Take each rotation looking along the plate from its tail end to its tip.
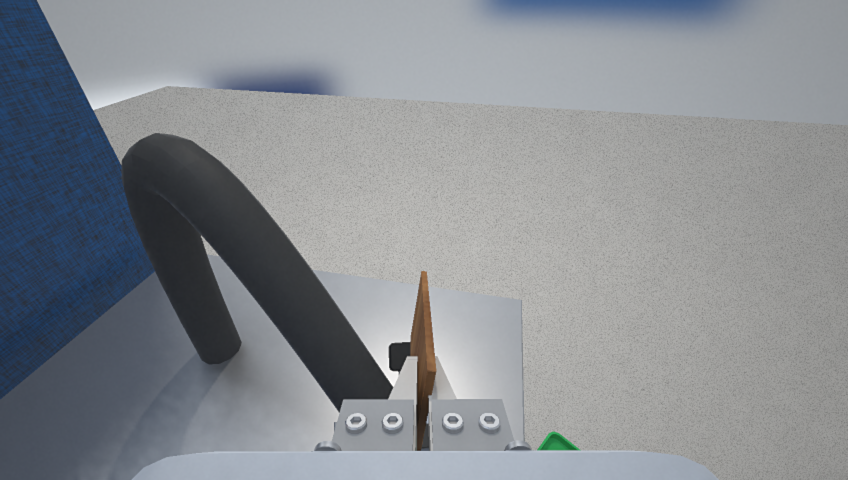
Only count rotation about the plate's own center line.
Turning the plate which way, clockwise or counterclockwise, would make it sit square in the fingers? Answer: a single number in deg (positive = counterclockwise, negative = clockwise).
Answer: +9
